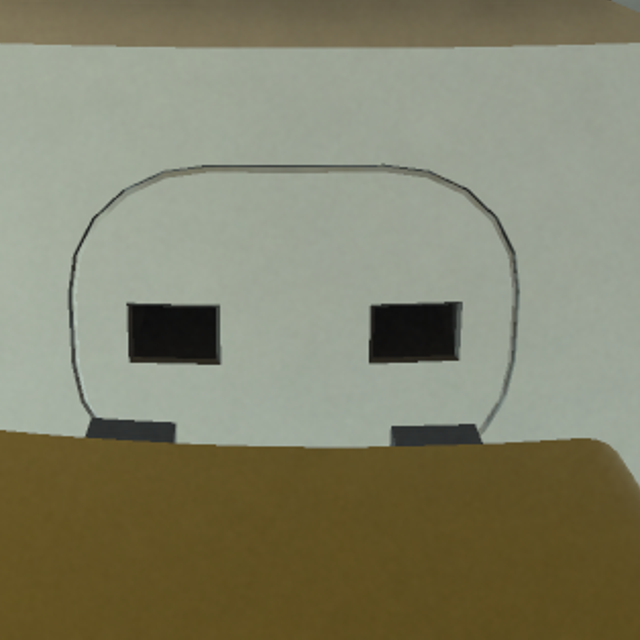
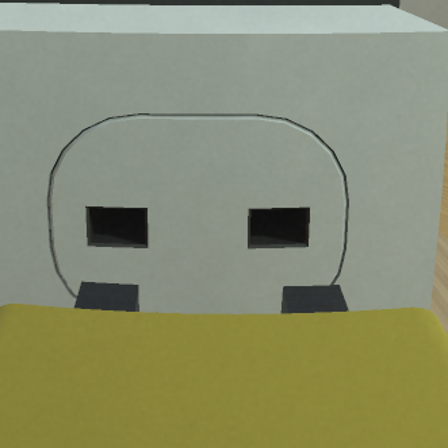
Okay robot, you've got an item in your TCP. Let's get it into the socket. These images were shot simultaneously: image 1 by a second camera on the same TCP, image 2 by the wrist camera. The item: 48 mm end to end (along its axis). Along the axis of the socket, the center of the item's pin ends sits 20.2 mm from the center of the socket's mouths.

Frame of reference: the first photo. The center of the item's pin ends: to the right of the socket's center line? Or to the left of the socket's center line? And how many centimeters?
0.15 cm left
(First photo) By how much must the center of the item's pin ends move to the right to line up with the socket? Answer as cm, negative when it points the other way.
0.15
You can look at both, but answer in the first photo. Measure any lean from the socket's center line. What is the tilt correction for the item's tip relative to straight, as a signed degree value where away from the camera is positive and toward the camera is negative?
-2.7°
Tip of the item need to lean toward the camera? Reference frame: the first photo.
Yes
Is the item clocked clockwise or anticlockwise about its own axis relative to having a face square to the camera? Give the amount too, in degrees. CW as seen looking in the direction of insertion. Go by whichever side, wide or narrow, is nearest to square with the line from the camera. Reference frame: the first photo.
2.8° clockwise
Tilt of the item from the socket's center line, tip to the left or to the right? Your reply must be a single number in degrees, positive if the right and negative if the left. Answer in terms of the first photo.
0.2
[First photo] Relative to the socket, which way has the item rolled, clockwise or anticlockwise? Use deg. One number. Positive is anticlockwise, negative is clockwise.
-1.2
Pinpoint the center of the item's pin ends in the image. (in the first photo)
(283, 446)
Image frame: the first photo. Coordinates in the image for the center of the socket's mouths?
(295, 335)
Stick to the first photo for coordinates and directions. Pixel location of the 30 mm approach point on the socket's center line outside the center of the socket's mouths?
(308, 517)
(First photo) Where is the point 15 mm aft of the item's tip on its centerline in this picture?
(286, 553)
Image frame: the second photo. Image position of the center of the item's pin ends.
(210, 299)
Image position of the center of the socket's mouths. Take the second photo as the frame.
(197, 229)
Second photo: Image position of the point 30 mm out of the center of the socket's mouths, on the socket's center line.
(196, 345)
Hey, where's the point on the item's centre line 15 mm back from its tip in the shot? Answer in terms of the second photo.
(213, 379)
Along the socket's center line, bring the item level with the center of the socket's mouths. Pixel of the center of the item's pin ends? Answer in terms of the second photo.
(208, 228)
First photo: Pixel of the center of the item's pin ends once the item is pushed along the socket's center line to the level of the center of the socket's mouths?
(279, 335)
